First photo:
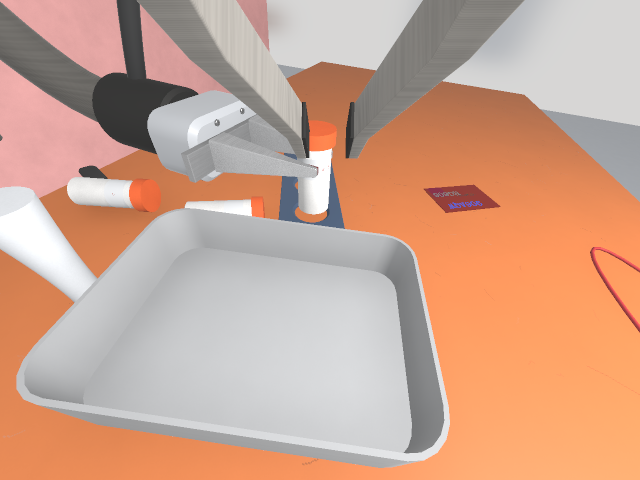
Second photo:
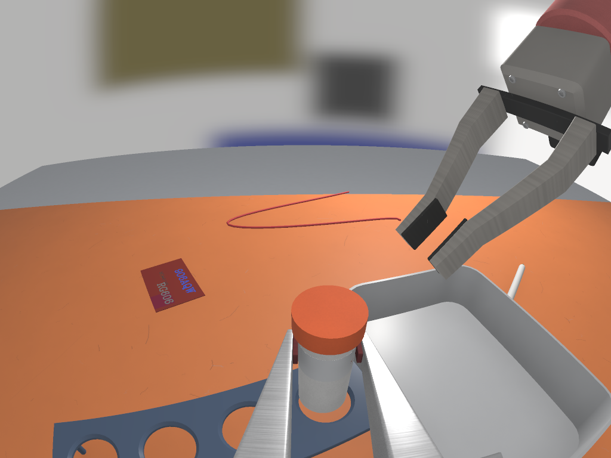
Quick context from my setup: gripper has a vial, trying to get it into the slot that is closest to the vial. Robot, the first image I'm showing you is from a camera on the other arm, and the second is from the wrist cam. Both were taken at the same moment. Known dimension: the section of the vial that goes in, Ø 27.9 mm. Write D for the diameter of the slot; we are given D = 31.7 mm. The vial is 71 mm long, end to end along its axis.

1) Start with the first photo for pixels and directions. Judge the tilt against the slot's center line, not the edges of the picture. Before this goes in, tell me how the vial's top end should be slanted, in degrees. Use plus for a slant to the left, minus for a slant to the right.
-3°

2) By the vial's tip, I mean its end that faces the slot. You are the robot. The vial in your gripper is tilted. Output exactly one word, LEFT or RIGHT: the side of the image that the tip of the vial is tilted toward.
RIGHT

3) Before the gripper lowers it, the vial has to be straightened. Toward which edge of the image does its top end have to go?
Right

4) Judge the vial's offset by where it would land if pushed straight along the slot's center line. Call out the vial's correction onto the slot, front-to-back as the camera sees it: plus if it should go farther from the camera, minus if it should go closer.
-1 mm

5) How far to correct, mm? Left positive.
2 mm

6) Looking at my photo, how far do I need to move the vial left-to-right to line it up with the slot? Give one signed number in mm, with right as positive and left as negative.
-2 mm
